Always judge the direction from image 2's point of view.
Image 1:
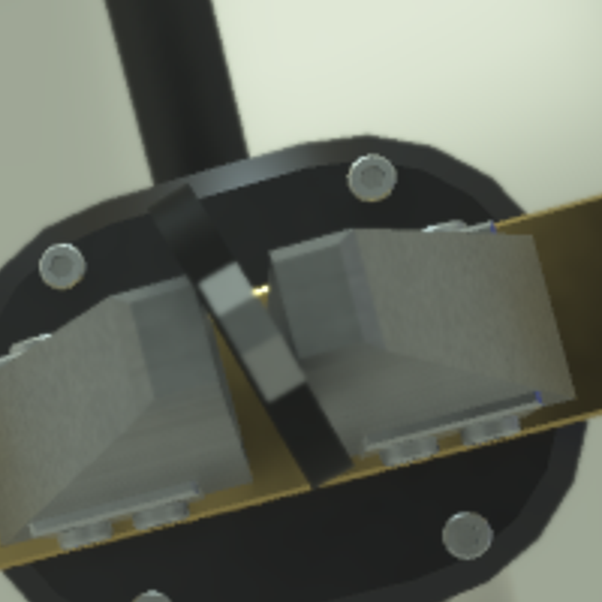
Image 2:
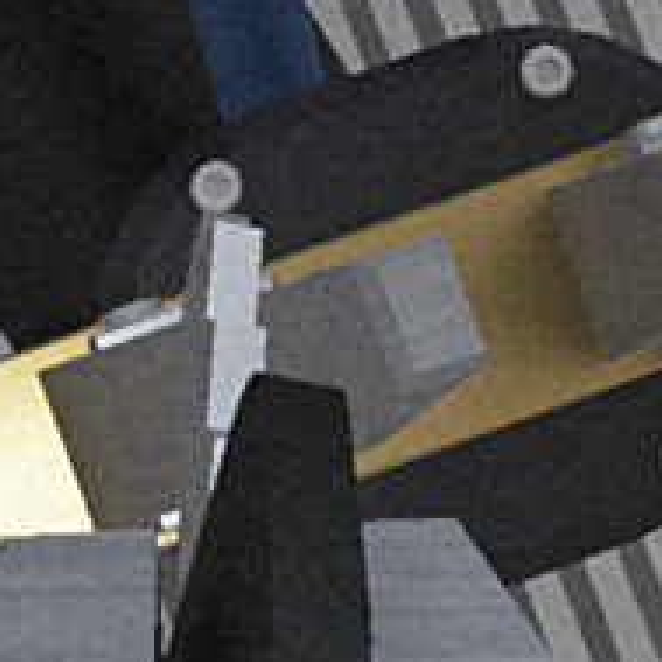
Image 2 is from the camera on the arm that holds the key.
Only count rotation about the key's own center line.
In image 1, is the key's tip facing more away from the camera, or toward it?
toward
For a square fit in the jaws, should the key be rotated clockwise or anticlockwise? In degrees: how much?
15° anticlockwise
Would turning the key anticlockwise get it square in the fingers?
yes
